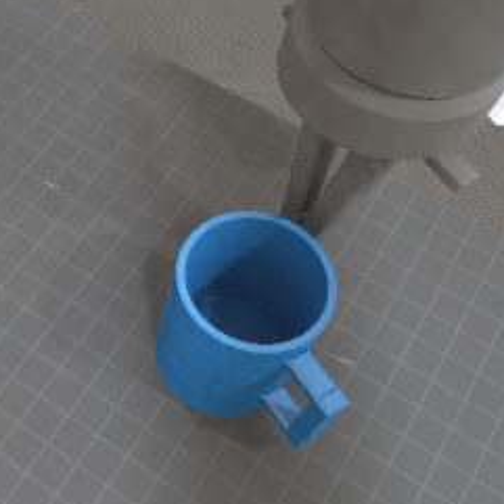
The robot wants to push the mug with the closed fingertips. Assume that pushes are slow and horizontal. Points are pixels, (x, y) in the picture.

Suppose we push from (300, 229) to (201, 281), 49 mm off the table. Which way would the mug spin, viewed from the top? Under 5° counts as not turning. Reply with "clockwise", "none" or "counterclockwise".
counterclockwise
